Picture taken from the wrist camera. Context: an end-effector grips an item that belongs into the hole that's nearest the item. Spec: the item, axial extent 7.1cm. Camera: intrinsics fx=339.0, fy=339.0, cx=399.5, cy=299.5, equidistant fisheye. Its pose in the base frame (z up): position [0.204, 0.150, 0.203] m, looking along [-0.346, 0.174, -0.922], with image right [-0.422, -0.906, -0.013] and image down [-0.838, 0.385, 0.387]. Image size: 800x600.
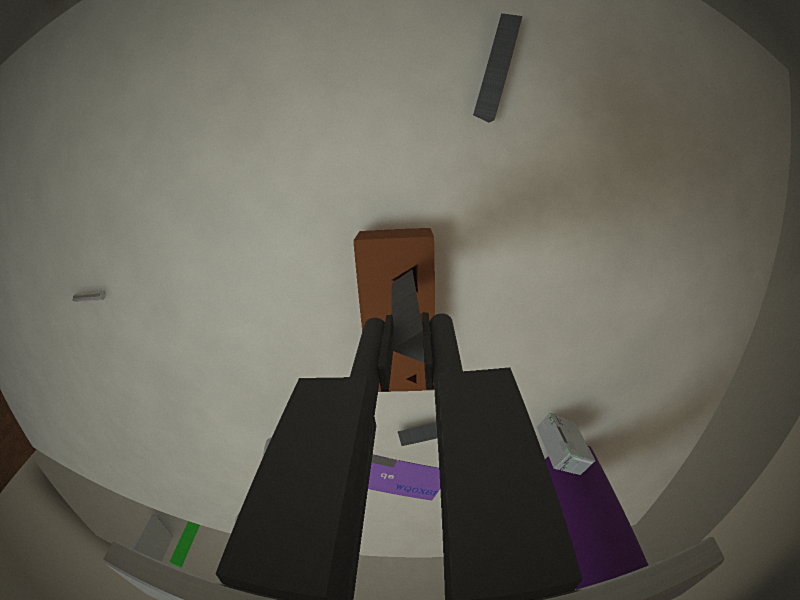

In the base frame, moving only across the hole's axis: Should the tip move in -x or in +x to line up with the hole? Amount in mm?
-x, 1.6 mm
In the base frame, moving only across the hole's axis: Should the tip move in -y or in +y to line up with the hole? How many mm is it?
-y, 1.3 mm
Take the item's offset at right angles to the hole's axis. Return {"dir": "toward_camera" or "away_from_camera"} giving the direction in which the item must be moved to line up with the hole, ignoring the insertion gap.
{"dir": "away_from_camera"}
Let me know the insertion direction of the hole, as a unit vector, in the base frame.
[0.00, 0.00, -1.00]
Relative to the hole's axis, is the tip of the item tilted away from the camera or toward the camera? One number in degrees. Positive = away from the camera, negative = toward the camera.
1
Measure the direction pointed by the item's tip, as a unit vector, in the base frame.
[-0.01, 0.04, -1.00]
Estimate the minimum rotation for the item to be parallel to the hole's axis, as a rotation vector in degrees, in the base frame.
[-2, 0, 0]
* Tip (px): x=405, y=281
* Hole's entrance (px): x=409, y=279
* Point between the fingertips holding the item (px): x=408, y=324
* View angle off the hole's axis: 19 degrees
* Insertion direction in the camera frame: [0.01, -0.39, 0.92]
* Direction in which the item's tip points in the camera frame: [-0.02, -0.37, 0.93]
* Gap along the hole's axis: 6.8 mm
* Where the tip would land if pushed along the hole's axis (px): x=405, y=277
